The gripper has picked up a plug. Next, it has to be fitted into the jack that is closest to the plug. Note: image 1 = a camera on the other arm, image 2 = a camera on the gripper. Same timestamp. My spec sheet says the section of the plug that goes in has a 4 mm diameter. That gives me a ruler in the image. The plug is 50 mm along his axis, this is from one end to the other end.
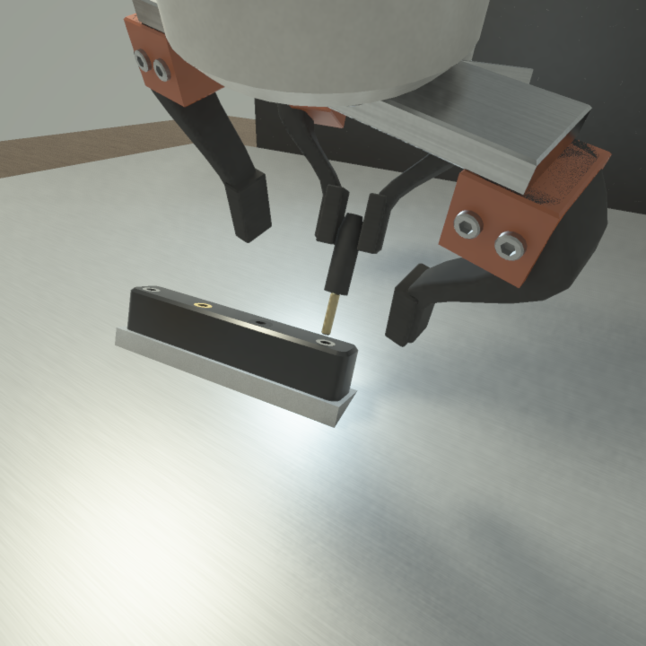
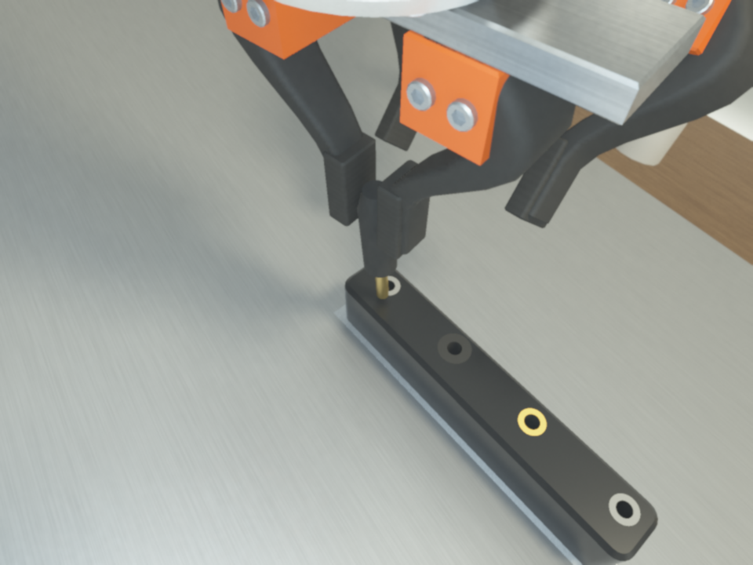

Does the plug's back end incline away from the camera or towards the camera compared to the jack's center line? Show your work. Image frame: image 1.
If it were straight, the plug would be seen about 76° from end-on
It's seen about 80° from end-on
Its back end leans 80 - 76 = 4° away from the camera, so its leading end points towards the camera
Answer: away

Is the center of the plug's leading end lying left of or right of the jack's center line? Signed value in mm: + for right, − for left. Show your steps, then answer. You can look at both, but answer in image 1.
Leading end at [325, 334], jack at [325, 342]
Gap along the axis ≈ 2.0 mm
Pushed straight in, it lands at [324, 338]
Its miss has a component of 1.7 px left
Scale that way ≈ 2.41 px/mm
Offset = 1.7 / 2.41 = 0.7 mm
Answer: -0.7

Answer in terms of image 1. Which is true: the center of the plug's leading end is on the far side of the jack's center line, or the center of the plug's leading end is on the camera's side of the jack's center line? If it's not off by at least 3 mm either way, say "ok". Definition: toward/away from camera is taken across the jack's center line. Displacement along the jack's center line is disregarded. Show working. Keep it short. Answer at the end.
Image 1: leading end at [325, 334], jack at [325, 342]
Image 2: leading end at [382, 294], jack at [388, 285]
Let g be the gap along the axis, d the offset away from image 1's camera, and s the offset to the right in image 1
s ≈ -0.7 mm
In image 1 it looks 3.4 mm out along the axis: 0.96 g + 0.26 d = 3.4
In image 2 it looks -3.1 mm out along the axis: 0.57 g - 0.74 d + 0.34 s = -3.1
Solving: g = 2.1 mm, d = 5.5 mm
Answer: far side

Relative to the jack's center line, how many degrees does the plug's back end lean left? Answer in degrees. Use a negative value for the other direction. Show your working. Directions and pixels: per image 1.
Leading end at [325, 334]
50 mm back along its center line: [354, 215]
If it were straight, that would be at [349, 213]
The difference has a component of 5.1 px right
At about 2.51 px/mm, that's 5.1 / 2.51 = 2.0 mm
Its back end leans asin(2.0 / 50) = 2° that way, so its leading end points left
Answer: -2
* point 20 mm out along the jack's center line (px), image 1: [335, 295]
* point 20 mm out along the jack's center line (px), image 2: [391, 248]
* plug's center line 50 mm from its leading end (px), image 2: [375, 190]
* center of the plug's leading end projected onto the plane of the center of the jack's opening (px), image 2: [382, 298]

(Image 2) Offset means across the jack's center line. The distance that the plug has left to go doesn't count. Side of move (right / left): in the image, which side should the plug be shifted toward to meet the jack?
Right

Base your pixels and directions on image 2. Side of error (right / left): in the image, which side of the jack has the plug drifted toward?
Left
